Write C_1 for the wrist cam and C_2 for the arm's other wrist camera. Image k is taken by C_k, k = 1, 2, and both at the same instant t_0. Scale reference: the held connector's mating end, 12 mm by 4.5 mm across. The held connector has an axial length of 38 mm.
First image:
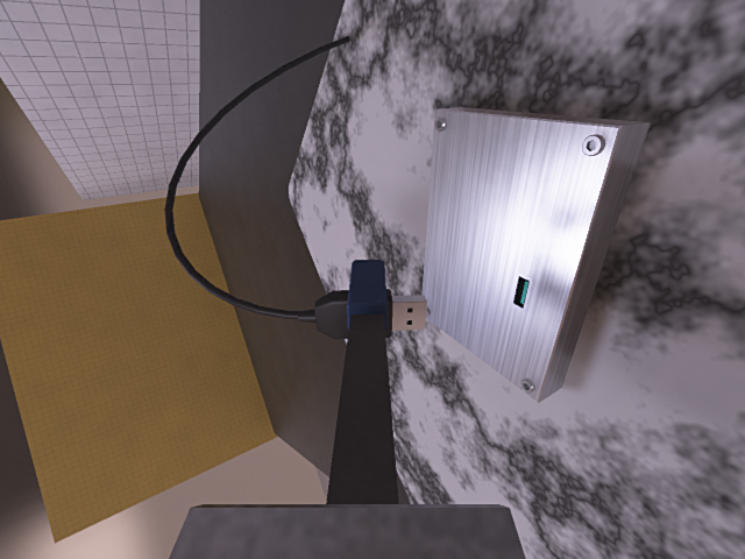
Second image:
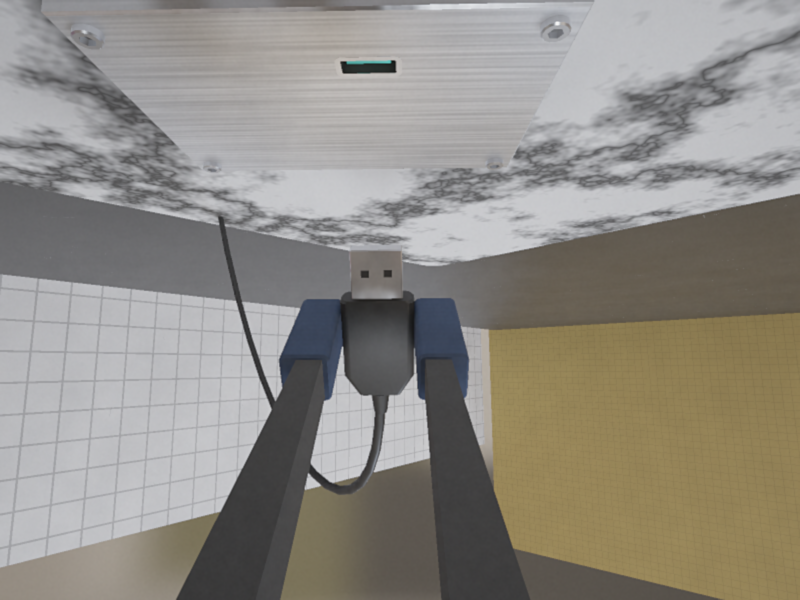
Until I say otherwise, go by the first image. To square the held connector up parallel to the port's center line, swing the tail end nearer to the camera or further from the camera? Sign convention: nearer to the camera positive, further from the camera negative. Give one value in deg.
+22

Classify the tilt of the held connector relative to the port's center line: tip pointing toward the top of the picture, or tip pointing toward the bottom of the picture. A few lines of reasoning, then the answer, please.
Tip at (425, 312)
30 mm back along its center line: (340, 315)
If it were straight, that would be at (351, 341)
The difference has a component of 30.4 px toward the top of the picture
At about 3.01 px/mm, that's 30.4 / 3.01 = 10.1 mm
Its tail end leans asin(10.1 / 30) = 20° that way, so its tip points toward the bottom of the picture
So: Down

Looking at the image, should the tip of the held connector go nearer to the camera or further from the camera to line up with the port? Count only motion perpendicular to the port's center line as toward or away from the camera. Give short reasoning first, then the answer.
The first image: tip at (425, 312), port at (521, 292)
The second image: tip at (375, 247), port at (368, 67)
Let g be the gap along the axis, d the offset away from the first image's camera, and s the offset downward in the first image
s ≈ -6.3 mm
In the first image it looks 31.7 mm out along the axis: 0.67 g + 0.74 d + 0.02 s = 31.7
In the second image it looks 1.7 mm across the axis (right is positive): 0.74 d + 0.68 s = 1.7
Solving: g = 38.6 mm, d = 8.1 mm
So: Nearer
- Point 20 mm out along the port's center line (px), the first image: (484, 307)
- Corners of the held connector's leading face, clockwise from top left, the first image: (425, 294), (427, 301), (425, 329), (422, 322)
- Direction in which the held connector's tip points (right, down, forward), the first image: [1.00, -0.03, 0.04]
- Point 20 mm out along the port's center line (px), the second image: (368, 152)
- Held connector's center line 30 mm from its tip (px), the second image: (379, 362)
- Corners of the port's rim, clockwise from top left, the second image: (339, 60), (396, 59), (396, 73), (342, 73)
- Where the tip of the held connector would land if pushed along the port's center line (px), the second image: (375, 92)
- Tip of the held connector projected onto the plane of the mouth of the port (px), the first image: (499, 283)

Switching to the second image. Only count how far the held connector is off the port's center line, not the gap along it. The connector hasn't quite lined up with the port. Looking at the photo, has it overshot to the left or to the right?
It has overshot to the right.

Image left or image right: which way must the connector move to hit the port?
Image left
